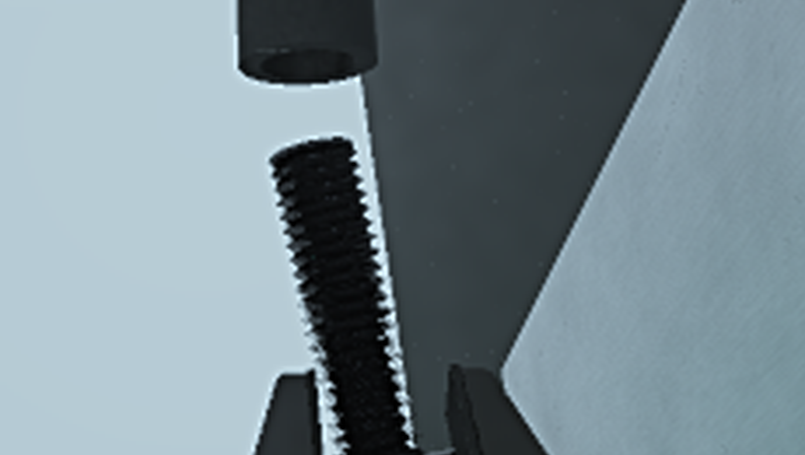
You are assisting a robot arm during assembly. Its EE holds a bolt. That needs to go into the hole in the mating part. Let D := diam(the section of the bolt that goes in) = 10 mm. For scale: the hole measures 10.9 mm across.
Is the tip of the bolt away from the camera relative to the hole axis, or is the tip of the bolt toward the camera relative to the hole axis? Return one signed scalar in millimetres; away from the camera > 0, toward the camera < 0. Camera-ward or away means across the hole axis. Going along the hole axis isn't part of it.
1.5

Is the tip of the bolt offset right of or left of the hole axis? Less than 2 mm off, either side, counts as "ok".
ok

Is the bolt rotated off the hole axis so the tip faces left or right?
Left

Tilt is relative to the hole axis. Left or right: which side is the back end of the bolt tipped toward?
Right
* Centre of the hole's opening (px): (308, 64)
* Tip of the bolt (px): (310, 149)
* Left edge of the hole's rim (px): (259, 67)
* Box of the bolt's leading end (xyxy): [268, 136, 353, 162]
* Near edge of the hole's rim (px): (307, 49)
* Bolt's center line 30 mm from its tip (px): (371, 425)
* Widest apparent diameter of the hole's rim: 98 px
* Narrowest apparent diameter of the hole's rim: 30 px
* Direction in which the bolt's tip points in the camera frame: [-0.19, -0.95, 0.26]
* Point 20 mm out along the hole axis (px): (317, 242)
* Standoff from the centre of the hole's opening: 9.4 mm
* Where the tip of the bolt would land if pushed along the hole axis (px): (306, 69)
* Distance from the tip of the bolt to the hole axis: 1.6 mm
